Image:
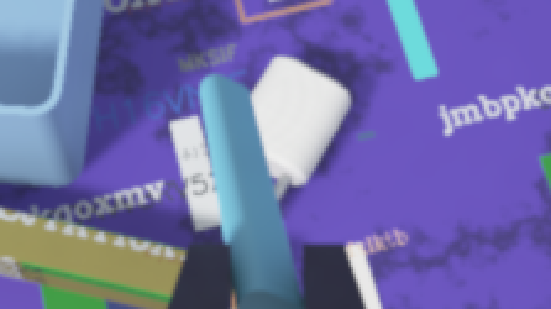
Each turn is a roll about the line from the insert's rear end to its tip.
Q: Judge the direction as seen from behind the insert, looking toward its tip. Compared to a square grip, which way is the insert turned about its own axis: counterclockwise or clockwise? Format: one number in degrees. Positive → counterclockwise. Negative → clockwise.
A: -31

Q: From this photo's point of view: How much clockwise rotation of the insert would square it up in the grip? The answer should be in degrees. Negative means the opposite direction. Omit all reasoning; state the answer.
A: -31

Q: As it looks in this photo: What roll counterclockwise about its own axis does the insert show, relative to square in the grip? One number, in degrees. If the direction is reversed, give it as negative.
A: -31

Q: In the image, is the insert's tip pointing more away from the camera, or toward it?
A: away

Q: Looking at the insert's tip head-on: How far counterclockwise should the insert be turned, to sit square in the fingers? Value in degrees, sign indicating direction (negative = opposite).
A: -31
